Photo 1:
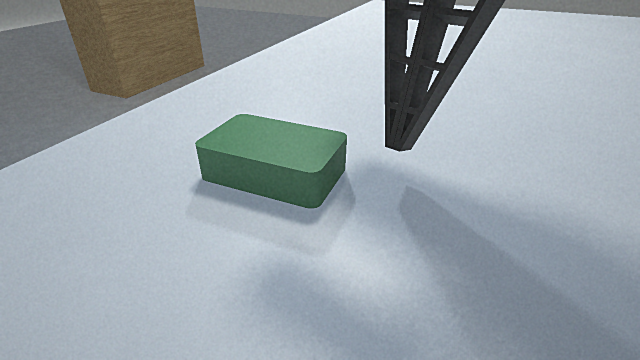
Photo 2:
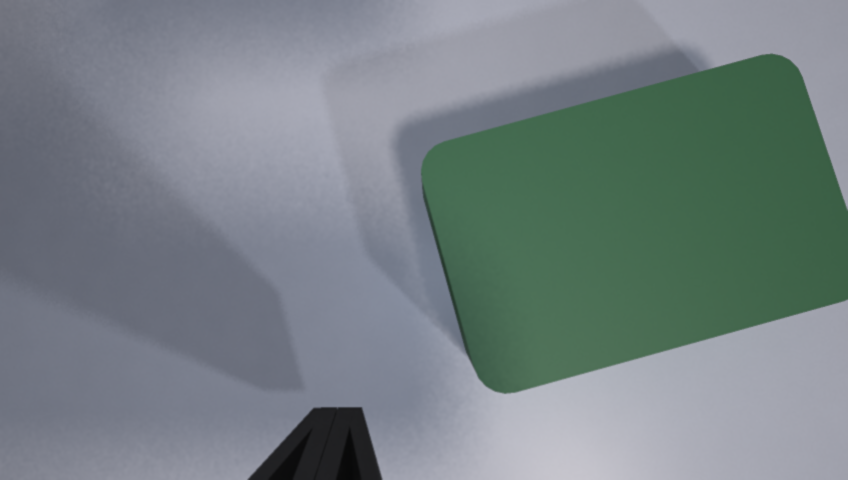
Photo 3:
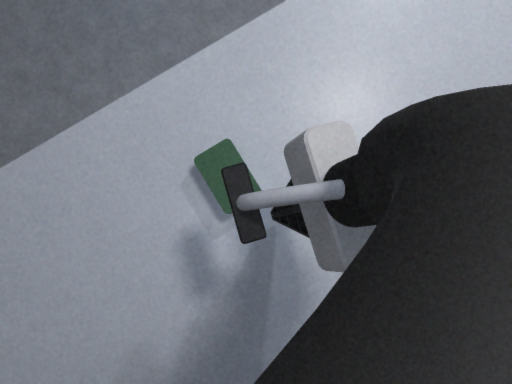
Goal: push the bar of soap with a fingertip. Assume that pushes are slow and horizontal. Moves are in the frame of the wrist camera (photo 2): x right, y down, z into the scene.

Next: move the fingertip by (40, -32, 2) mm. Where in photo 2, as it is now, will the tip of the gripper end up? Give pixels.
(540, 286)

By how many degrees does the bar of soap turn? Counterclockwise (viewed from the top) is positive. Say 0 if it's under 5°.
0

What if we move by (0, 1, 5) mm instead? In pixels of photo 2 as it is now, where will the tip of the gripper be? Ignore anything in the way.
(344, 441)

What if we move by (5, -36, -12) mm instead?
(356, 272)
